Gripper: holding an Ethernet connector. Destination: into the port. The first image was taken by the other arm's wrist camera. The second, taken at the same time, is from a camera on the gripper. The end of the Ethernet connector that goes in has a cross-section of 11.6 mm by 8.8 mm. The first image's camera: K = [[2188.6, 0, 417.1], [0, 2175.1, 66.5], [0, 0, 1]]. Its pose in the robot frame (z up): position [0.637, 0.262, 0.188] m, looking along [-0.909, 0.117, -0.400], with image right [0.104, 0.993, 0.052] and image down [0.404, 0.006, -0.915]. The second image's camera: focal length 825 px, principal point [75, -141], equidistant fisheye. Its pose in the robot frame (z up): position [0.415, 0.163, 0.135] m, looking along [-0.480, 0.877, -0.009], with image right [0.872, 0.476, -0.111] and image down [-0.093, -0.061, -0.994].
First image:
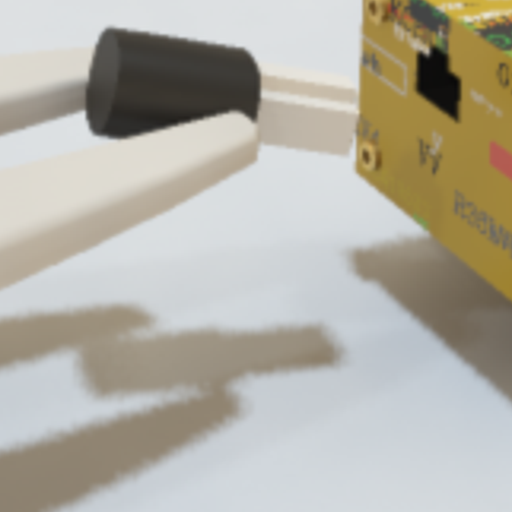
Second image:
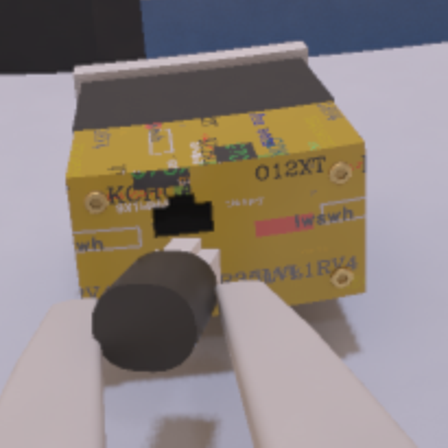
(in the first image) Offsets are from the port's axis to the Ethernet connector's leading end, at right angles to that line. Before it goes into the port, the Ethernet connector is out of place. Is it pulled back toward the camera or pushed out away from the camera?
Pushed out
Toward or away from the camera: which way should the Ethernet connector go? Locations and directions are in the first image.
Toward the camera
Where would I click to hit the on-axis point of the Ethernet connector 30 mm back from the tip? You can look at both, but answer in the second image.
[151, 318]
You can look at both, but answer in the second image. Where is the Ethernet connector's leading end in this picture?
[188, 266]
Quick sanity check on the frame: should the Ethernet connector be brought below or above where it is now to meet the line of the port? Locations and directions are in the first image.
Above
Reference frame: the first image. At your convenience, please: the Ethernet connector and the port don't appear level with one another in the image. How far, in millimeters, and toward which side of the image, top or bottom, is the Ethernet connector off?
Toward the bottom, 2.0 mm
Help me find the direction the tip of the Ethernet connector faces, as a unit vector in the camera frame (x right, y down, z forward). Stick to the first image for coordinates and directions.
[0.91, 0.15, 0.38]
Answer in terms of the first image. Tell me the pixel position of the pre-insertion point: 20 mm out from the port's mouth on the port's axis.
[314, 109]
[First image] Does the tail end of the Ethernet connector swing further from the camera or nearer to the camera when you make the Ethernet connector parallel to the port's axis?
nearer
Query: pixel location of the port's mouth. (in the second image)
[183, 219]
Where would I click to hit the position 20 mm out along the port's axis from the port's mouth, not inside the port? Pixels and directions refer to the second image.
[189, 267]
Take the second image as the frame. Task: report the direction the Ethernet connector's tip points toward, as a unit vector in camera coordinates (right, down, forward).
[0.31, 0.20, 0.93]
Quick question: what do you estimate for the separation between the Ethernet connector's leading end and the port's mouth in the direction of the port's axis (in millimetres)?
15.3 mm
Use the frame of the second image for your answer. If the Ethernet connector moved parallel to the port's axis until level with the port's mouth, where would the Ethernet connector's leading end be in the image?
[183, 229]
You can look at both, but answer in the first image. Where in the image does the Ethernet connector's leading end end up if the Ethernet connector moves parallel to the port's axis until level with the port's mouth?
[437, 99]
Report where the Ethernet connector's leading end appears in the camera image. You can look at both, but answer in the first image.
[343, 118]
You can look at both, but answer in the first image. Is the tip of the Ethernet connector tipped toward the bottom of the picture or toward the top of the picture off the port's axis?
down
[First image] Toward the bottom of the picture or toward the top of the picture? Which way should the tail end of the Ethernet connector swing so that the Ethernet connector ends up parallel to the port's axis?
down
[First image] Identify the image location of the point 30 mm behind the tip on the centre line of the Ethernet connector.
[137, 86]
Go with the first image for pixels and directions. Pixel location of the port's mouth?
[438, 85]
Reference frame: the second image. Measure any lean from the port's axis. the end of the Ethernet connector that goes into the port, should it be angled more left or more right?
left
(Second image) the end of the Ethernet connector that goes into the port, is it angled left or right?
right
